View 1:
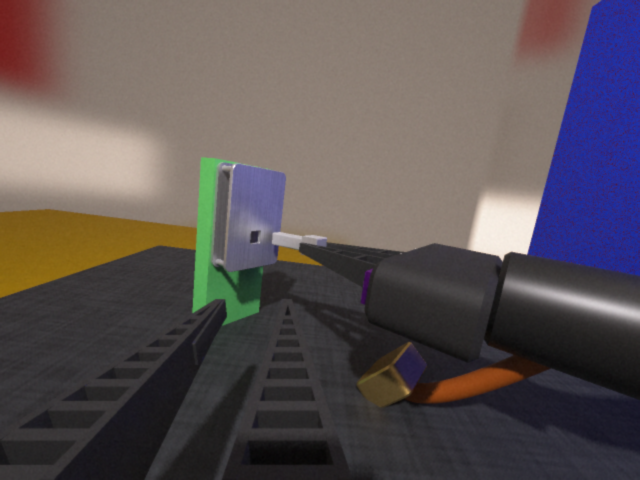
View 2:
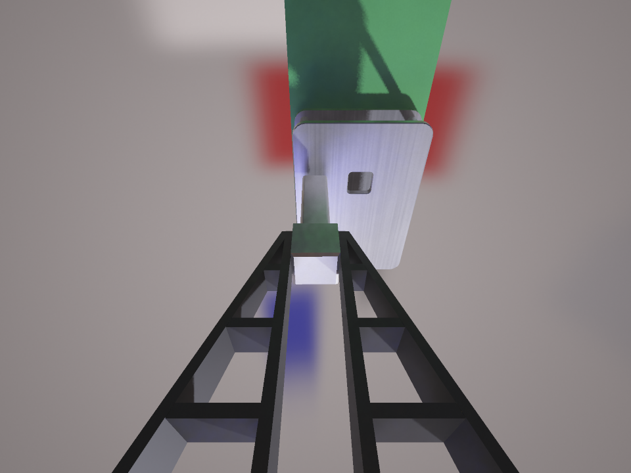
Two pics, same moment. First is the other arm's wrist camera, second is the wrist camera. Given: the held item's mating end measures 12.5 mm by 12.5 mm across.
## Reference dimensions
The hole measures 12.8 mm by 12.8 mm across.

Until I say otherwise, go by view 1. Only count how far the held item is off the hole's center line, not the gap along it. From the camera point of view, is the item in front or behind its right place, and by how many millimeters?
Behind, 23.5 mm
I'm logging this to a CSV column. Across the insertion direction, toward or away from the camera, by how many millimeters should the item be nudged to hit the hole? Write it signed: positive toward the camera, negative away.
23.5
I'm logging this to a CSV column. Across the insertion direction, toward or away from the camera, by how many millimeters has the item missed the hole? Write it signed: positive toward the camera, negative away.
-23.5
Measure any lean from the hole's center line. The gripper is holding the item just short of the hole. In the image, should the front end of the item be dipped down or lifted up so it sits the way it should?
up
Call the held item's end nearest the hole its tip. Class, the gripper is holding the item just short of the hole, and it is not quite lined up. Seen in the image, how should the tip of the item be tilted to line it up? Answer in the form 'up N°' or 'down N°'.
up 3°
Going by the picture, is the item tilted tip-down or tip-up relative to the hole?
tip-down
